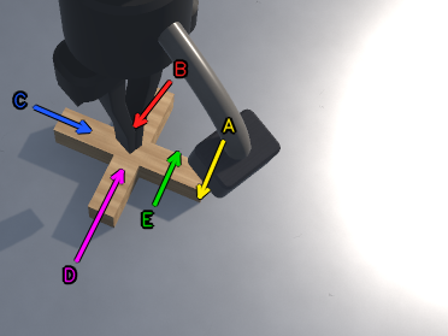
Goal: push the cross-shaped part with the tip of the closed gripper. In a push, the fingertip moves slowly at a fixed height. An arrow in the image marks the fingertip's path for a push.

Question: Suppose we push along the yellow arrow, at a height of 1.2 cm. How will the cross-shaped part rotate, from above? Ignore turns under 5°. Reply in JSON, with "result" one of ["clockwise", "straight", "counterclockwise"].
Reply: {"result": "clockwise"}
